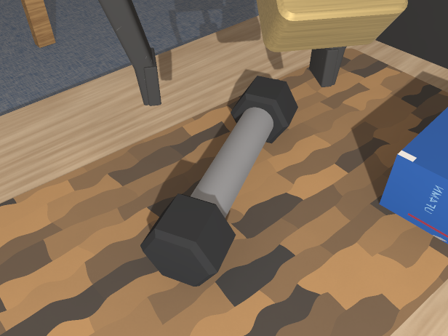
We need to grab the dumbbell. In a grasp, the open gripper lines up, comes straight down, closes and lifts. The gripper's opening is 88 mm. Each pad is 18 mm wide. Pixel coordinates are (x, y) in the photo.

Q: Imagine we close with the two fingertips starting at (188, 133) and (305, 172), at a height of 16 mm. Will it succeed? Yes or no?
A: Yes
